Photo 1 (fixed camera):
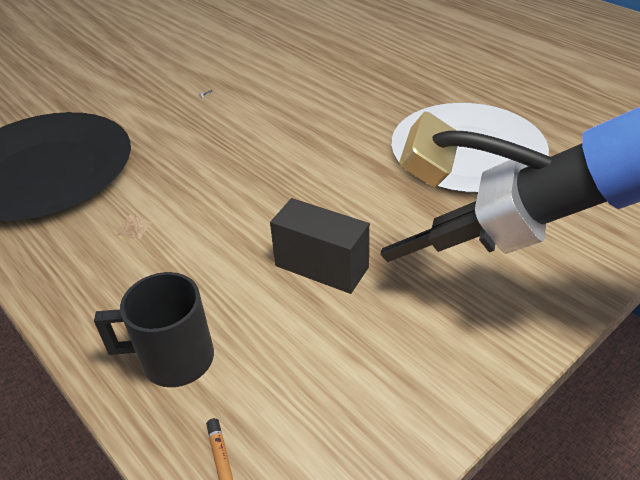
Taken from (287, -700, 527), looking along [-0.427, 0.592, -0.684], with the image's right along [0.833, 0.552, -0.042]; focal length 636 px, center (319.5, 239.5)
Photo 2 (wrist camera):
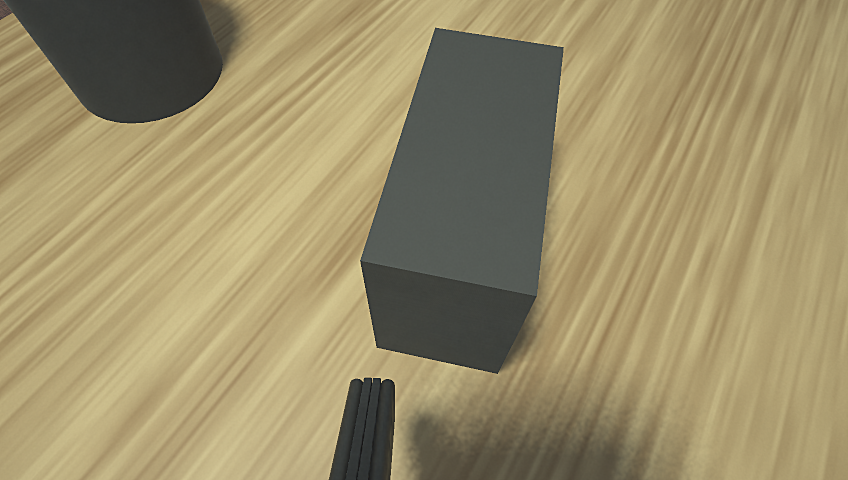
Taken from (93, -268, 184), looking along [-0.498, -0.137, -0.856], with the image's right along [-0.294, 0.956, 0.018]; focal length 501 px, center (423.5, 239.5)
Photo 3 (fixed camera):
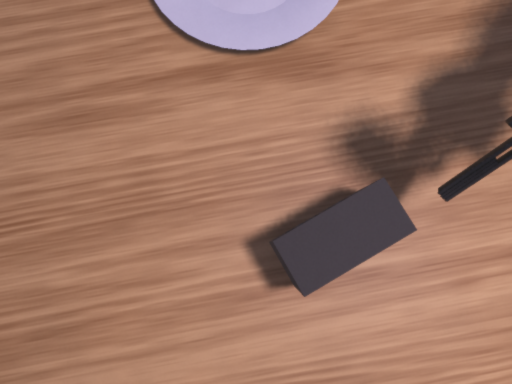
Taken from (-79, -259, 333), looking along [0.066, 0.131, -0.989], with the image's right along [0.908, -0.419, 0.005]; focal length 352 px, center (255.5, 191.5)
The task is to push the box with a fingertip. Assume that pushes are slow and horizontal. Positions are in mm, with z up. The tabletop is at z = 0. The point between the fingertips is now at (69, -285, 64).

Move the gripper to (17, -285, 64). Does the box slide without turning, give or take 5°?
Yes.

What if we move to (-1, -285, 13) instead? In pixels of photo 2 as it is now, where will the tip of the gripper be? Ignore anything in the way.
(443, 257)
